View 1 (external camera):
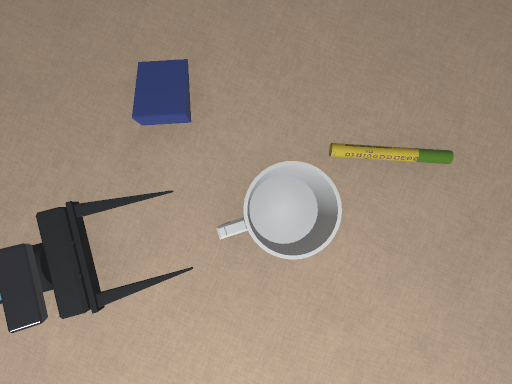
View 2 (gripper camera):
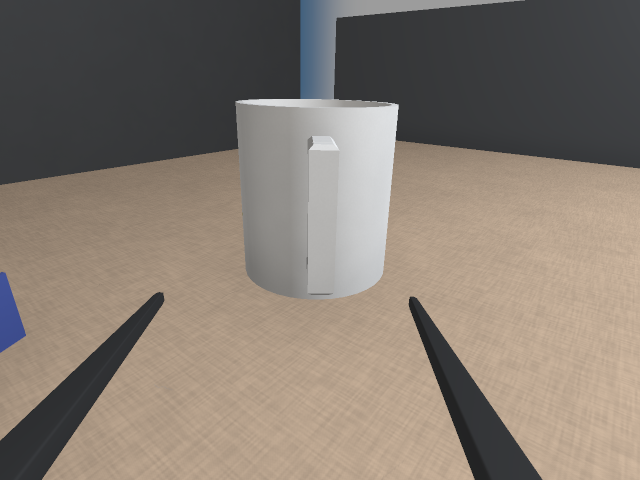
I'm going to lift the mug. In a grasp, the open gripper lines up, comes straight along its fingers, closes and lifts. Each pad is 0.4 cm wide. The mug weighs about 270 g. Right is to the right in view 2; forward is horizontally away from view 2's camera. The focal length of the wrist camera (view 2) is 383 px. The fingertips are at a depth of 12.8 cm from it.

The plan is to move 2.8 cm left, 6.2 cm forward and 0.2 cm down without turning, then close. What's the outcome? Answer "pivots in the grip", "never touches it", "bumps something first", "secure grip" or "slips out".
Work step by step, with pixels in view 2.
Open fingertips: [155, 233] and [323, 236]
Their height above the table: 3.9 cm
Way in: a finger hits the mug at [324, 252].
Answer: bumps something first

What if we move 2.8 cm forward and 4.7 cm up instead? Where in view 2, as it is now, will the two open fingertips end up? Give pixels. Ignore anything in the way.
[175, 142] and [406, 146]
